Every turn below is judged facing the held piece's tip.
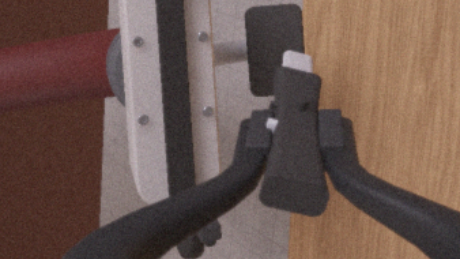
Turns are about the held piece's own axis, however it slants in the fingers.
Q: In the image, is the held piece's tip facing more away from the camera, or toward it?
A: Away
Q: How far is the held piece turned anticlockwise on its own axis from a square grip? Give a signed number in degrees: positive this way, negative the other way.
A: 16.5
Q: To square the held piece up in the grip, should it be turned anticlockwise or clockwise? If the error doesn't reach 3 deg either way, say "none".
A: Clockwise
